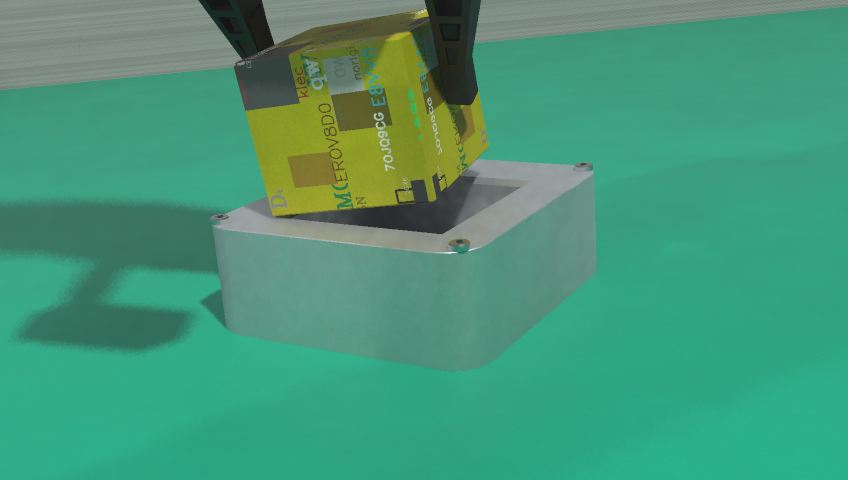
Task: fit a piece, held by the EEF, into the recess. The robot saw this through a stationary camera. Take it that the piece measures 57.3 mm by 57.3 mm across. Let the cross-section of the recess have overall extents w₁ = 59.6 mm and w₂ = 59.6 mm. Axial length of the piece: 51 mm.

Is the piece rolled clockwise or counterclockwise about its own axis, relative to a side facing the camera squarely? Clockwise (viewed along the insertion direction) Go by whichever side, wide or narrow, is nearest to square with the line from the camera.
clockwise

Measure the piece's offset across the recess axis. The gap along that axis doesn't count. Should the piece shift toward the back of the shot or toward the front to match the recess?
Toward the front

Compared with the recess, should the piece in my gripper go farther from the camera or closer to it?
It should go closer to the camera.

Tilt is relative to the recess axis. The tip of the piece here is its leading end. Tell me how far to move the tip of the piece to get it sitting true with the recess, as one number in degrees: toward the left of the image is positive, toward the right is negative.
7°

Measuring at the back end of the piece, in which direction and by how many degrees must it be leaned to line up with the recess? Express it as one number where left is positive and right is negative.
-7°

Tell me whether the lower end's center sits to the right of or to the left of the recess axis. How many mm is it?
left, 6.7 mm

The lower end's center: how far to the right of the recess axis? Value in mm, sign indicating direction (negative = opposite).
-6.7

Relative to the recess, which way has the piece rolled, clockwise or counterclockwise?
counterclockwise
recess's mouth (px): (406,198)
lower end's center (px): (385,181)
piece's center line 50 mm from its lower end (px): (352,35)
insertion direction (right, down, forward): [0.07, 0.95, 0.30]
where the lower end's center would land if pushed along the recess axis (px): (386,198)
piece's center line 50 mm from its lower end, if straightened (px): (372,32)
